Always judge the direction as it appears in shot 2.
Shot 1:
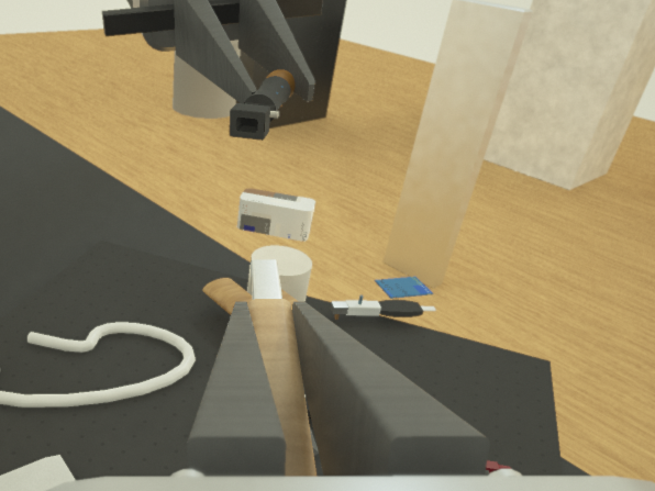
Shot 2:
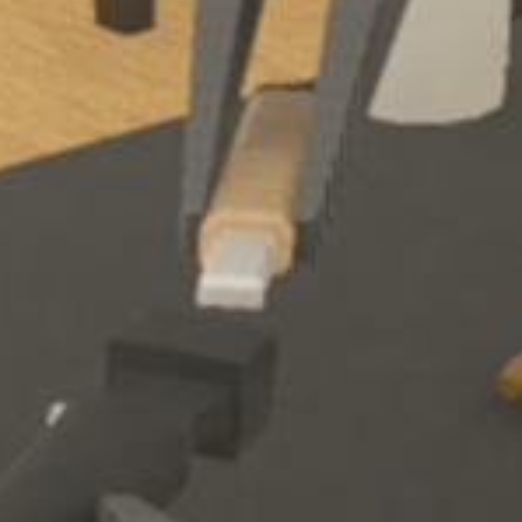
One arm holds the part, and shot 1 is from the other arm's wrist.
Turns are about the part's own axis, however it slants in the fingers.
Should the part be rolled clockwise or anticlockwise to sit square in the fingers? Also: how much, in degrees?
4° clockwise

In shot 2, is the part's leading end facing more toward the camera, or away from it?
Away

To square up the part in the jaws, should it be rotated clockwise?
Yes
